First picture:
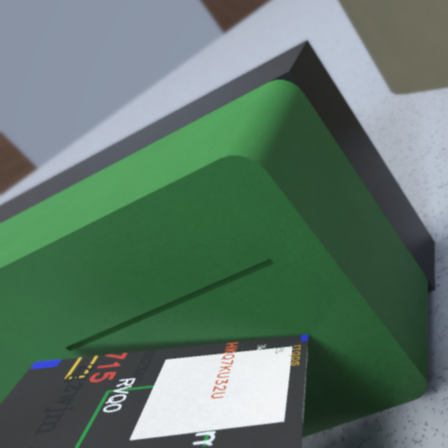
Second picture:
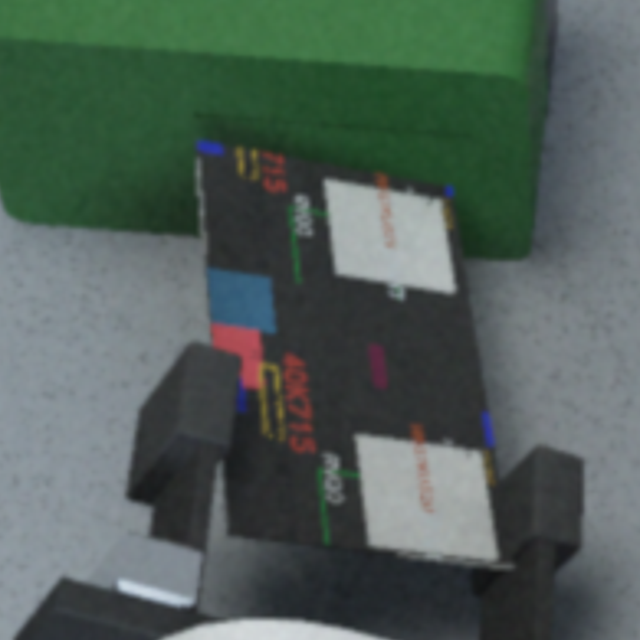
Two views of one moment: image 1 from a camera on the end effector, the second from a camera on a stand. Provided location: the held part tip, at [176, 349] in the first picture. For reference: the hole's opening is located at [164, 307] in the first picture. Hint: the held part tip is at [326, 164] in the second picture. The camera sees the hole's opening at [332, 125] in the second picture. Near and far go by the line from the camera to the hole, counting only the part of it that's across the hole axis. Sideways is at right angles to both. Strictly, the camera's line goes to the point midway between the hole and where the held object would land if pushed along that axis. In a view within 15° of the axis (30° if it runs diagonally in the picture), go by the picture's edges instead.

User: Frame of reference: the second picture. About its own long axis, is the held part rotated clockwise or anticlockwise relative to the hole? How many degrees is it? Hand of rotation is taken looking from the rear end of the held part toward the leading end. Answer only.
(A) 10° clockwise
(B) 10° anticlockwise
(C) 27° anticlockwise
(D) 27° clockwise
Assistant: D
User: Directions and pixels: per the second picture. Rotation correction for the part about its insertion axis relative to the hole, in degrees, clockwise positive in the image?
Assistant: -27
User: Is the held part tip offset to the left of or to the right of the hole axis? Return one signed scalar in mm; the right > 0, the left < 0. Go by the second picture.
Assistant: -0.1
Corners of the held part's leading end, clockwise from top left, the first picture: [42, 360], [301, 334], [302, 338], [43, 364]
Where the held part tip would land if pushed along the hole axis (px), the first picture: [183, 333]
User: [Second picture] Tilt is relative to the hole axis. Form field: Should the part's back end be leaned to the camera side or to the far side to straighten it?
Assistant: The back end should be leaned 10° to the far side.
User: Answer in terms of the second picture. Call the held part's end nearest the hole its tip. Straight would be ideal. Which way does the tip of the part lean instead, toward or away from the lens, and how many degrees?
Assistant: Away from the lens, 10°
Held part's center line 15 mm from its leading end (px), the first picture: [155, 395]
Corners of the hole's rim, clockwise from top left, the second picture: [198, 113], [467, 133], [468, 137], [199, 117]
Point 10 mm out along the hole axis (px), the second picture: [325, 169]
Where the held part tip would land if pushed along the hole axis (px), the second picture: [329, 145]
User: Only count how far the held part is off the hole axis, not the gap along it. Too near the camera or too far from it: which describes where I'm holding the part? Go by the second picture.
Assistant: Too far from it.
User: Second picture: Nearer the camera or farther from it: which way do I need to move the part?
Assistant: Nearer the camera.
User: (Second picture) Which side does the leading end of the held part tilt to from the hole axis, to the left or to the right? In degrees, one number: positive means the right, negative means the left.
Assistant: -13
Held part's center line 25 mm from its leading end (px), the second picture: [338, 268]
